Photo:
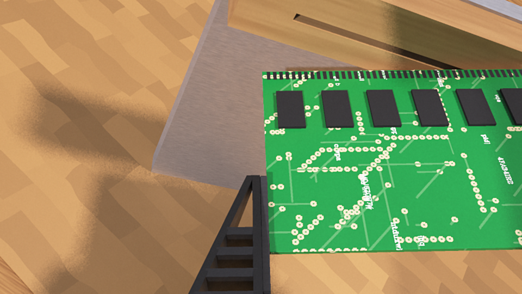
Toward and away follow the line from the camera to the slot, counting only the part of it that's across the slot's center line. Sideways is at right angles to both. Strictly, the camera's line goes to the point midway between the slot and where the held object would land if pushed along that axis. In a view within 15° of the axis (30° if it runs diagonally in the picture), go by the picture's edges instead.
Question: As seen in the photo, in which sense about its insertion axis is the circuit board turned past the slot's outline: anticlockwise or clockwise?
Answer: anticlockwise
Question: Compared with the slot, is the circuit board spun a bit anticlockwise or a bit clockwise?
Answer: anticlockwise
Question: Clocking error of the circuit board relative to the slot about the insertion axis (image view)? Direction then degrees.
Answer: CCW 22 deg
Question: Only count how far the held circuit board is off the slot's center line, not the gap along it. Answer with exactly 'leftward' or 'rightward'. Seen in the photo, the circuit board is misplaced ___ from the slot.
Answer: leftward
